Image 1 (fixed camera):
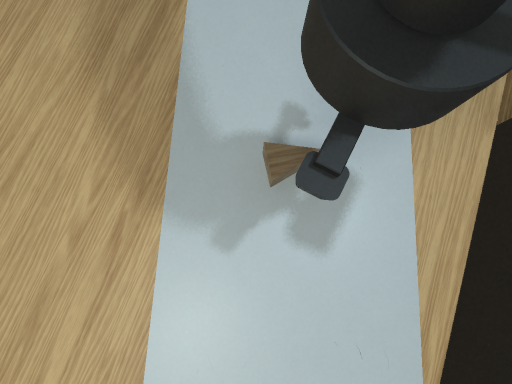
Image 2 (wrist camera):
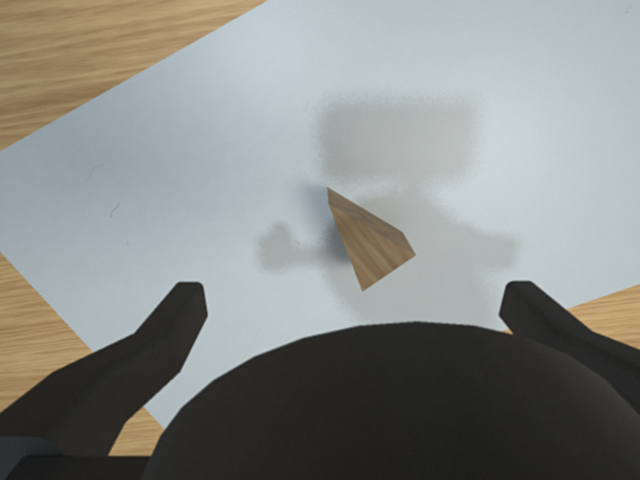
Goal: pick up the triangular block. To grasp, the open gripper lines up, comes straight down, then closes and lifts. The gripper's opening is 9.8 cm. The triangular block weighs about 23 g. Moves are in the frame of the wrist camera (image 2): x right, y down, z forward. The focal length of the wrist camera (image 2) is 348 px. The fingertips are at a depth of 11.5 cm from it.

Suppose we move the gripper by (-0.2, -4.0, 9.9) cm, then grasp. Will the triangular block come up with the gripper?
Yes.
